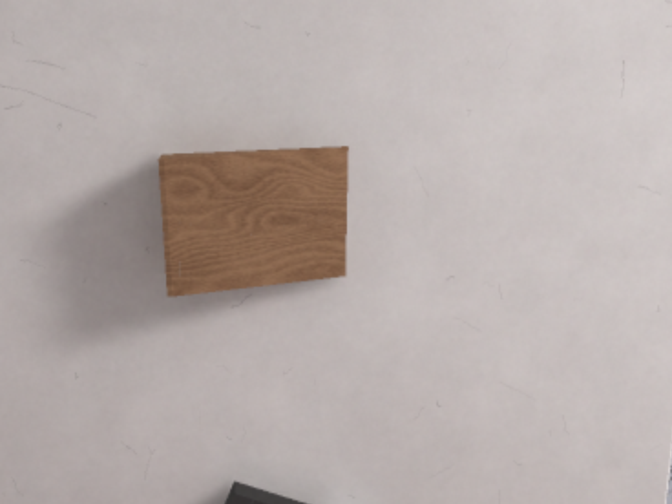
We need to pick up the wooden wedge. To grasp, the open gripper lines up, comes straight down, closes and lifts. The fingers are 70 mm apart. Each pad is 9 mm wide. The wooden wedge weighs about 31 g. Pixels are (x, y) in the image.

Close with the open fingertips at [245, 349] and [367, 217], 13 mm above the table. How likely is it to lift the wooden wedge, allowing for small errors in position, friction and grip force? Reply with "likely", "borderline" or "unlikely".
unlikely
